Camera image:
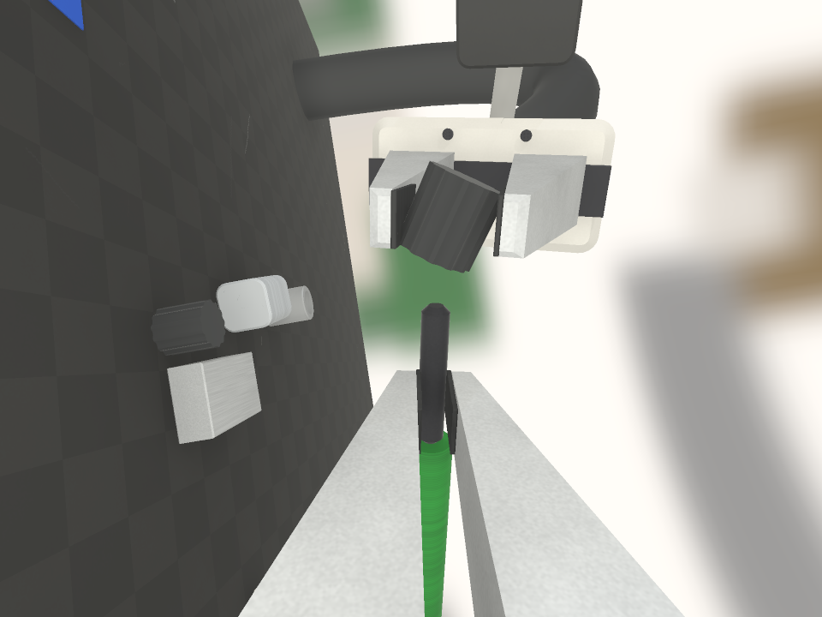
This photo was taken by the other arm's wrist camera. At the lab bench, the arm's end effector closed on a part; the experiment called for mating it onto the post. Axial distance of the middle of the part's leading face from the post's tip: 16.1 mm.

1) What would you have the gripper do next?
Swing the part's tail end 22° left, pivoting on its leading end. Move the part 1 mm right and 6 mm to the far side. Then push it straight on.
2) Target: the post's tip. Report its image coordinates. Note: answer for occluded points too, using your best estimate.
[436, 305]
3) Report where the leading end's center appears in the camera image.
[433, 253]
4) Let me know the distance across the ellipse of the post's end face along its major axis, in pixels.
15 px
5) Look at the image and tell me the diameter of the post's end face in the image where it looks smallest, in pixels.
5 px
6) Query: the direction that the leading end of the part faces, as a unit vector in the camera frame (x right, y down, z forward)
[-0.39, 0.85, 0.35]
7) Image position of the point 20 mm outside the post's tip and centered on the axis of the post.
[439, 234]
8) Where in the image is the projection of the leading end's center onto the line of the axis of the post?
[438, 249]
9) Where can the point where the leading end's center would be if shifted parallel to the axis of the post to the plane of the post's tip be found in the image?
[431, 312]
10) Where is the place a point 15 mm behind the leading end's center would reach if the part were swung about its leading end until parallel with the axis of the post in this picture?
[436, 194]
